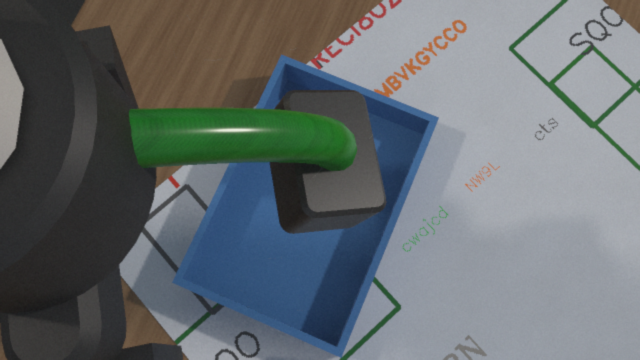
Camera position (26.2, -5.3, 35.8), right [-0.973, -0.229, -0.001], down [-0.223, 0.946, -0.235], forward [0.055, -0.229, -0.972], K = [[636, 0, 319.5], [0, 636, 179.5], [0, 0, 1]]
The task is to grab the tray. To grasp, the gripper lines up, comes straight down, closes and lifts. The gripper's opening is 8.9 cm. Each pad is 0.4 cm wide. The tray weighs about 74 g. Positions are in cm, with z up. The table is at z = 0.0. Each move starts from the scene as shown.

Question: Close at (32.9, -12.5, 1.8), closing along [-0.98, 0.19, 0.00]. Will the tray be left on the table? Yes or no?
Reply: No

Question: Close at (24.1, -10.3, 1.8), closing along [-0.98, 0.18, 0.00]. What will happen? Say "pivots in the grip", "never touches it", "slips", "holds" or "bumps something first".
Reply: holds

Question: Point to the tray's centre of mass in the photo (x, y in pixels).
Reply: (310, 204)

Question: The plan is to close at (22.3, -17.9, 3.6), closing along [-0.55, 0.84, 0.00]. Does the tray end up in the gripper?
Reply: No.

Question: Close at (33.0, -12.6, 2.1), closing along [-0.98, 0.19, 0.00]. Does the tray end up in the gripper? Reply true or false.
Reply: true
